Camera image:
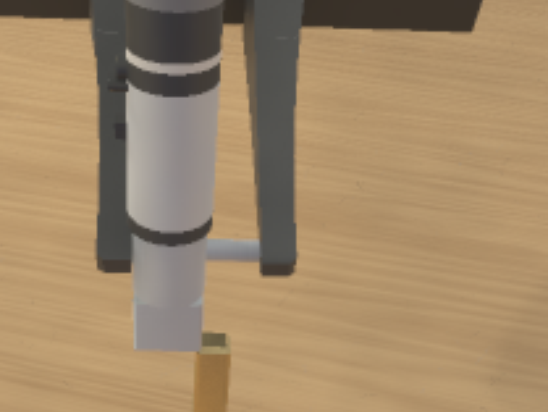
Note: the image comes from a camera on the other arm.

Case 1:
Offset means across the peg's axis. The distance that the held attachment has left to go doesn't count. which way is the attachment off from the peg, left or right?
left

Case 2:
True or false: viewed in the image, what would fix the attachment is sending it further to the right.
True
